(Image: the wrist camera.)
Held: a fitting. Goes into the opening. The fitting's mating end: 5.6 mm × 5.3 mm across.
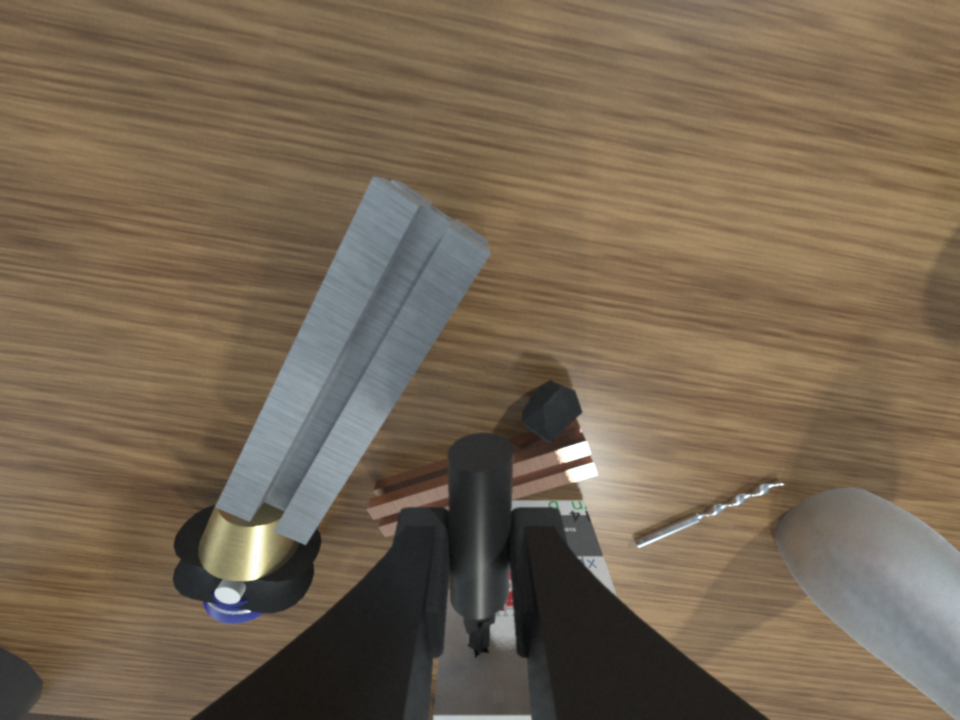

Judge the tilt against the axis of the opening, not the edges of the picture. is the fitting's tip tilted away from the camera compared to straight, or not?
yes

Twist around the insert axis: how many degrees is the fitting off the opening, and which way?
20.2°, counterclockwise

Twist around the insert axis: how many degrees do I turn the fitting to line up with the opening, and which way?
20.2°, clockwise

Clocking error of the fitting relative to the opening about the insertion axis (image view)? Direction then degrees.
CCW 20.2 deg
